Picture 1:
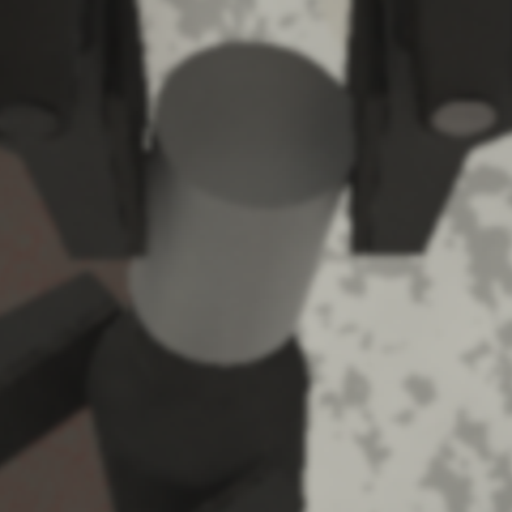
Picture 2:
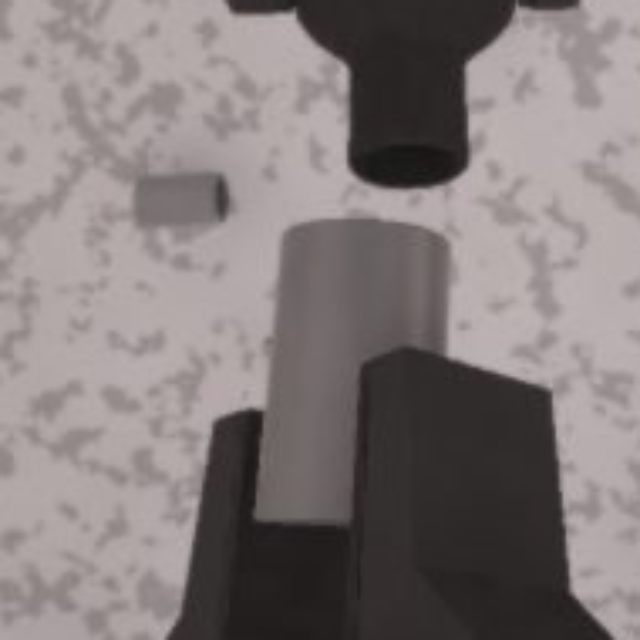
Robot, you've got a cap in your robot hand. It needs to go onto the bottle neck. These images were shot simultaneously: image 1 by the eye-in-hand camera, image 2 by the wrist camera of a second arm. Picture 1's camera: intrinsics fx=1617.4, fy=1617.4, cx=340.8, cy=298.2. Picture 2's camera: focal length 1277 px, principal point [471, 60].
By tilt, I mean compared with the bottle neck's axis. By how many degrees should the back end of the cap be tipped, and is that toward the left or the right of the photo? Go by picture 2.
4°, toward the right.
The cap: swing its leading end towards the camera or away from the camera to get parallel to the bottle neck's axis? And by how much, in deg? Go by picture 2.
8 degrees away
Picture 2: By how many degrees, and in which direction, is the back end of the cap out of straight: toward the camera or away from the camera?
8°, away from the camera
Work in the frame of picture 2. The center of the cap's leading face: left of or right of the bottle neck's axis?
Left
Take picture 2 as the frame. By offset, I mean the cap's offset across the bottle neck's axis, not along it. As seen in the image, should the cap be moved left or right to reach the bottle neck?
Right
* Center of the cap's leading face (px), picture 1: [218, 286]
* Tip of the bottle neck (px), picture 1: [192, 297]
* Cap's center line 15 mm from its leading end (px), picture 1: [239, 201]
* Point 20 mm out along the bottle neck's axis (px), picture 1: [183, 192]
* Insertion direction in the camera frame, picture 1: [-0.04, 0.48, 0.88]
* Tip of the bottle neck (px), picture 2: [408, 166]
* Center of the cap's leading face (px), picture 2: [366, 239]
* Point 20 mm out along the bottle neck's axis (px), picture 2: [412, 354]
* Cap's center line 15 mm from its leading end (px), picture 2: [356, 391]
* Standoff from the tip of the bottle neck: 8 mm
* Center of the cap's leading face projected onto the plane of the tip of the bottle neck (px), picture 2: [366, 167]
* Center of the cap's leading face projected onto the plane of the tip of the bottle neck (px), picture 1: [220, 325]
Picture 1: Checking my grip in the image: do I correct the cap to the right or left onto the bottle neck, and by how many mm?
Left, 3 mm
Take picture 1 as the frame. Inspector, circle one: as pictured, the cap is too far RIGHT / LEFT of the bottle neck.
Right
